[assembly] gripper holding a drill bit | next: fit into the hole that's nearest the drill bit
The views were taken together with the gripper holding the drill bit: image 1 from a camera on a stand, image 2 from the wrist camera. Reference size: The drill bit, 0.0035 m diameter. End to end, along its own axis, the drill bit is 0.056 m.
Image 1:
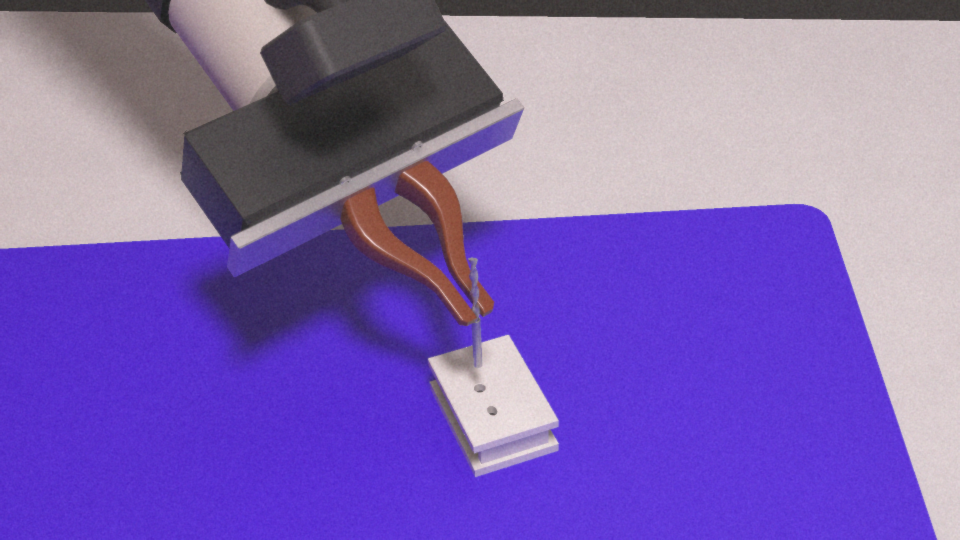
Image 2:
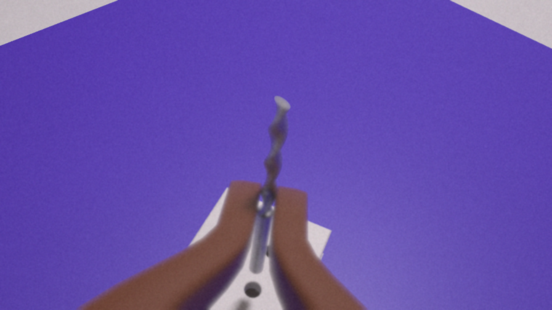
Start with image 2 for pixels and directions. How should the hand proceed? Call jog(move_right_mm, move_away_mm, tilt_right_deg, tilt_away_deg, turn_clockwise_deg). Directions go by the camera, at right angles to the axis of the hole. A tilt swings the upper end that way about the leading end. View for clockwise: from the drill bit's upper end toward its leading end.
jog(0.0, 0.4, 0, 0, 0)
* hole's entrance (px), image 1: [479, 387]
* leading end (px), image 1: [478, 365]
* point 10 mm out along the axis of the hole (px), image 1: [478, 370]
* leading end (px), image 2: [256, 268]
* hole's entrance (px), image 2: [252, 289]
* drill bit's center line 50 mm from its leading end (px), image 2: [278, 126]
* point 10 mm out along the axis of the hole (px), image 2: [255, 271]
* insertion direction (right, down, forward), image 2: [-0.11, 0.67, 0.74]
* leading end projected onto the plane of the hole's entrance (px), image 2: [252, 290]
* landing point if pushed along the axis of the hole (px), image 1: [479, 387]
